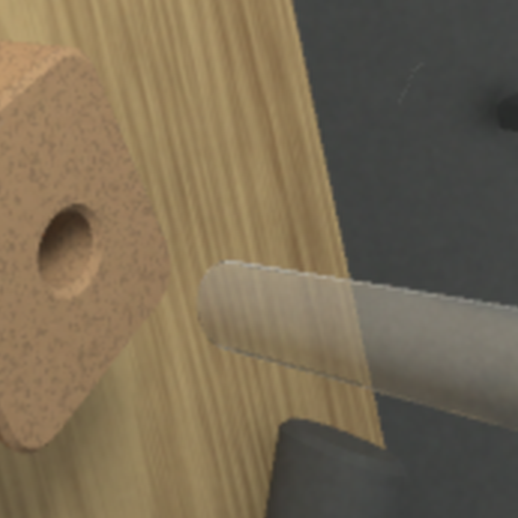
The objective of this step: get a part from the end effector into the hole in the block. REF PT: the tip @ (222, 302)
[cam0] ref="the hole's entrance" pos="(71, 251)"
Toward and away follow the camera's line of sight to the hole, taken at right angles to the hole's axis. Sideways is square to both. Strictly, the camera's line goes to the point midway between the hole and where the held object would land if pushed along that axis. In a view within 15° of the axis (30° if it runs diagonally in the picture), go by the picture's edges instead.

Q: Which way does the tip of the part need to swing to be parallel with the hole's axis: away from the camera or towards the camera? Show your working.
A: If it were straight, the part would be seen about 56° from end-on
It's seen about 47° from end-on
Its back end leans 56 - 47 = 9° towards the camera, so its tip points away from the camera
=> Towards
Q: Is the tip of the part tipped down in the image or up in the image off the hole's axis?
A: Down
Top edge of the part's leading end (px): (228, 265)
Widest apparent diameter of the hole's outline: 80 px
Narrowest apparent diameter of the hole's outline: 52 px
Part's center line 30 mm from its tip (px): (433, 349)
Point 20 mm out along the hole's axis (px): (167, 286)
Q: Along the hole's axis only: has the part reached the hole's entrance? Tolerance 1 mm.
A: No
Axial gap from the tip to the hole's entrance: 29.1 mm
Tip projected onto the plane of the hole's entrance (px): (73, 248)
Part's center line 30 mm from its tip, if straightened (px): (452, 386)
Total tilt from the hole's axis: 10°
